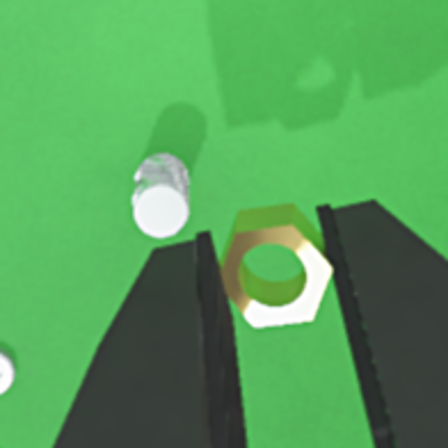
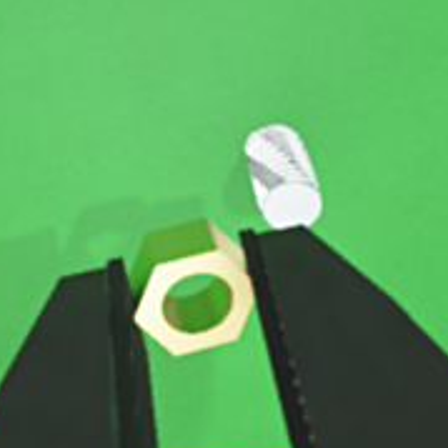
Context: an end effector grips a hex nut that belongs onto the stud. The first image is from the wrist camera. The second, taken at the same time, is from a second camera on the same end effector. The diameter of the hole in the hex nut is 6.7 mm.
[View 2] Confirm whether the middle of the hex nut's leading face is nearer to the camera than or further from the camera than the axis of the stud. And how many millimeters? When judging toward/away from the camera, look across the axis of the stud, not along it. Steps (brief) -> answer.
View 2: leading end at x=184, y=266, stud at x=292, y=207
View 1: leading end at x=275, y=250, stud at x=160, y=211
Let g be the gap along the axis, d the offset away from view 2's camera, and s the offset to the right in view 2
s ≈ -11.1 mm
In view 2 it looks 2.4 mm out along the axis: 0.64 g + 0.76 d + 0.05 s = 2.4
In view 1 it looks 3.0 mm out along the axis: 0.39 g - 0.88 d + 0.27 s = 3.0
Solving: g = 8.3 mm, d = -3.1 mm
So: nearer, 3.1 mm

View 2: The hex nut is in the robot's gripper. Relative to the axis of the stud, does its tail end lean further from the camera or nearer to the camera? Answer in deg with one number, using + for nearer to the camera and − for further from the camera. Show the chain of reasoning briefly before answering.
If it were straight, the hex nut would be seen about 41° from end-on
It's seen about 40° from end-on
Its tail end leans 41 - 40 = 1° nearer to the camera, so its leading end points further from the camera
So: 1

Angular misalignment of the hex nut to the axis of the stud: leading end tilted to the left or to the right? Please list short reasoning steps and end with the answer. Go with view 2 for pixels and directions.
Leading end at x=184, y=266
10 mm back along its center line: x=211, y=342
If it were straight, that would be at x=199, y=348
The difference has a component of 12.9 px to the right
At about 11.93 px/mm, that's 12.9 / 11.93 = 1.1 mm
Its tail end leans asin(1.1 / 10) = 6° that way, so its leading end points to the left
So: left

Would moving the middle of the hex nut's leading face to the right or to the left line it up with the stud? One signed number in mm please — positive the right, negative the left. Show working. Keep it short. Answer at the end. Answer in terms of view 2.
Leading end at x=184, y=266, stud at x=292, y=207
Gap along the axis ≈ 8.2 mm
Pushed straight on, it lands at x=173, y=207
Its miss has a component of 115.9 px to the left
Scale that way ≈ 10.42 px/mm
Offset = 115.9 / 10.42 = 11.1 mm
So: 11.1
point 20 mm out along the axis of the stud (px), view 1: x=155, y=301
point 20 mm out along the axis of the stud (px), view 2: x=340, y=363
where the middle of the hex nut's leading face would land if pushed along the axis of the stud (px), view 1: x=269, y=216
